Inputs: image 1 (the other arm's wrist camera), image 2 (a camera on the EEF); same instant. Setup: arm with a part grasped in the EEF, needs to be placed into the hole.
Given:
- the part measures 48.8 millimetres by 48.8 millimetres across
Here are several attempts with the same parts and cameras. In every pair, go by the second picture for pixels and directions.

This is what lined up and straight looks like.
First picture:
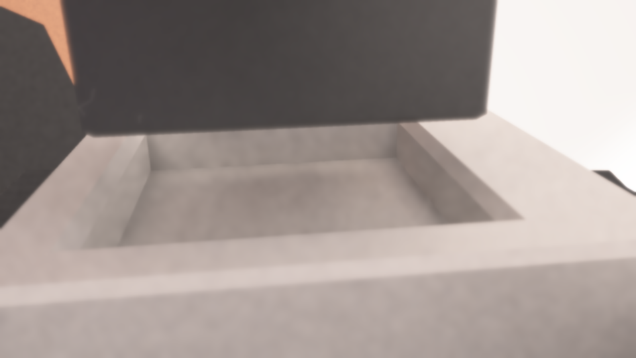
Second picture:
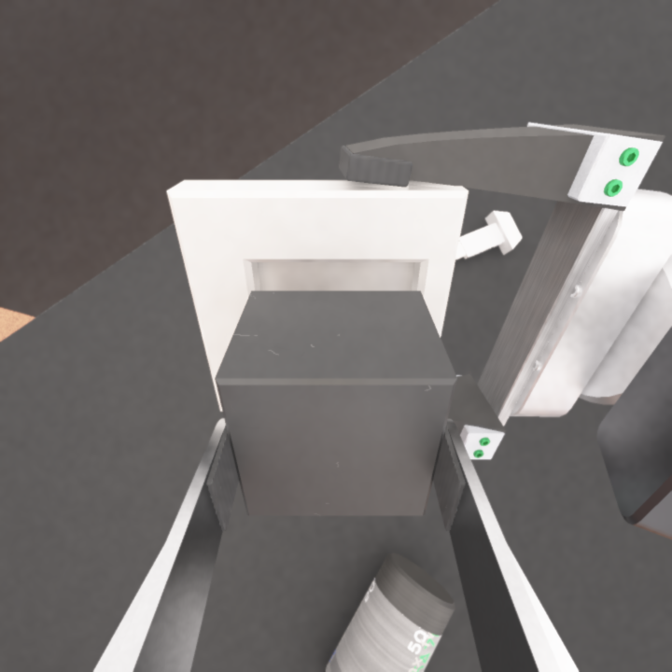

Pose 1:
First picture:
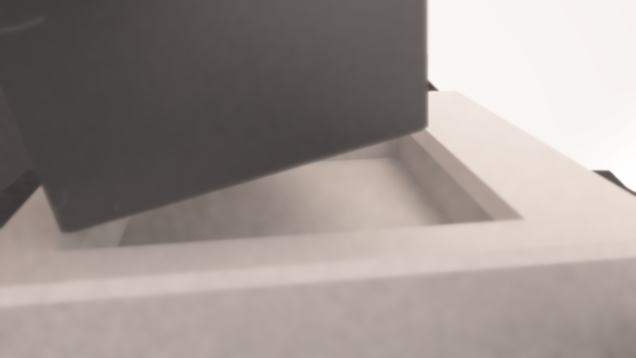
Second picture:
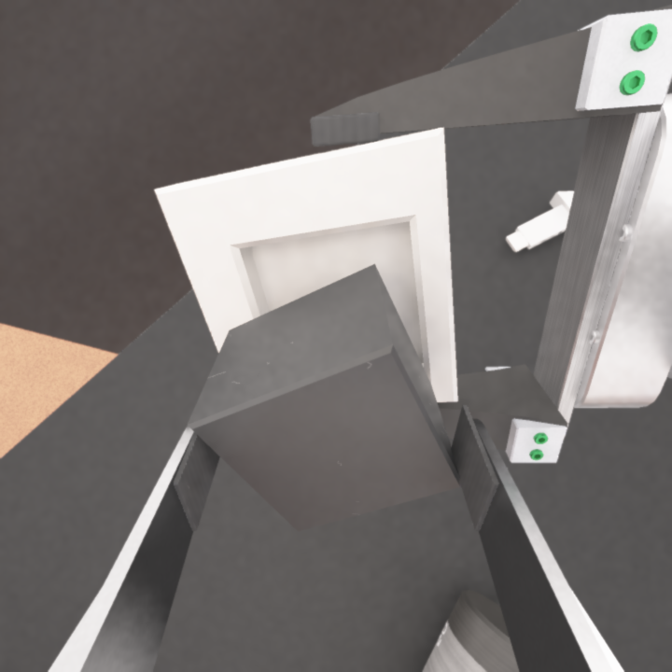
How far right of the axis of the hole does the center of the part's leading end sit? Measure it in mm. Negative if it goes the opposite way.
4
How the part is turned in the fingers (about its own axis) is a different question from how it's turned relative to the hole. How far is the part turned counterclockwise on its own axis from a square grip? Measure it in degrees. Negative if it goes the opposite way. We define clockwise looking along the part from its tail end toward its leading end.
26.5

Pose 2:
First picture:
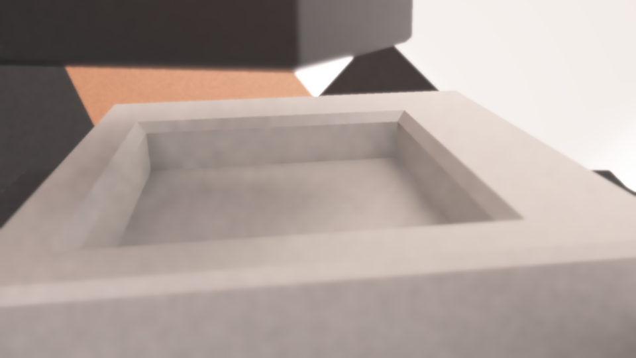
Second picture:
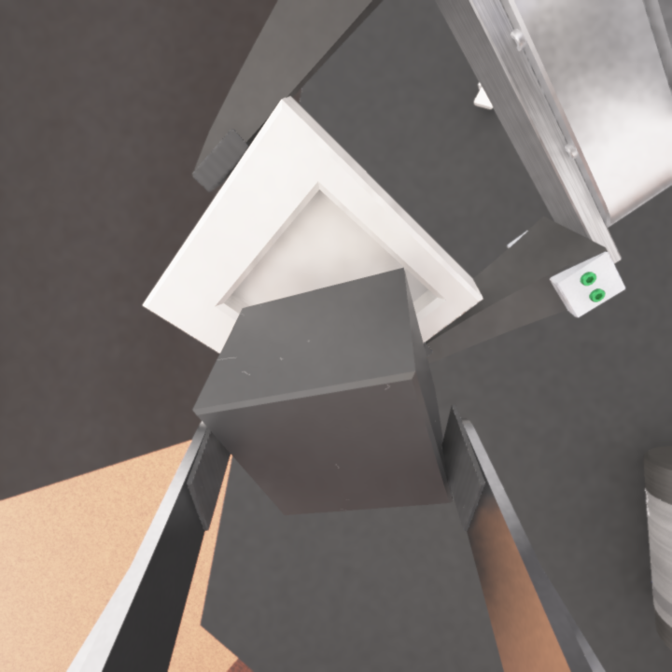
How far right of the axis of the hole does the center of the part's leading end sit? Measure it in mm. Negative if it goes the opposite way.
7
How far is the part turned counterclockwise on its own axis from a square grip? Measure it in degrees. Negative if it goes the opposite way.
19.1

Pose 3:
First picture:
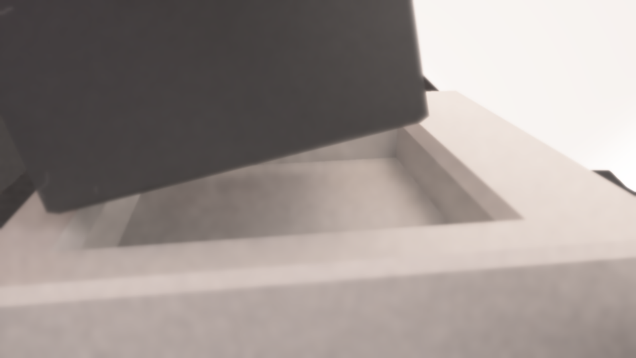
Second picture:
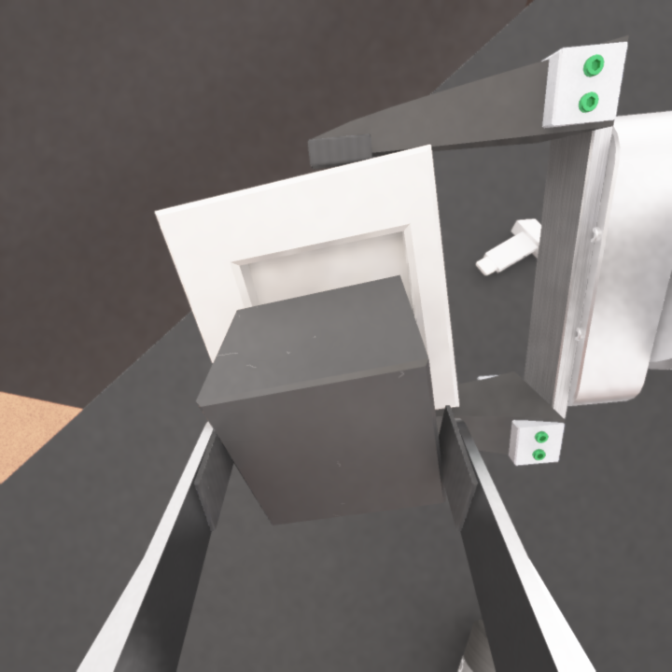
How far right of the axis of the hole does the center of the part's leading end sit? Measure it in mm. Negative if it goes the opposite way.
2
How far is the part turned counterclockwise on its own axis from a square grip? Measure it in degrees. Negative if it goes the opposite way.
13.4
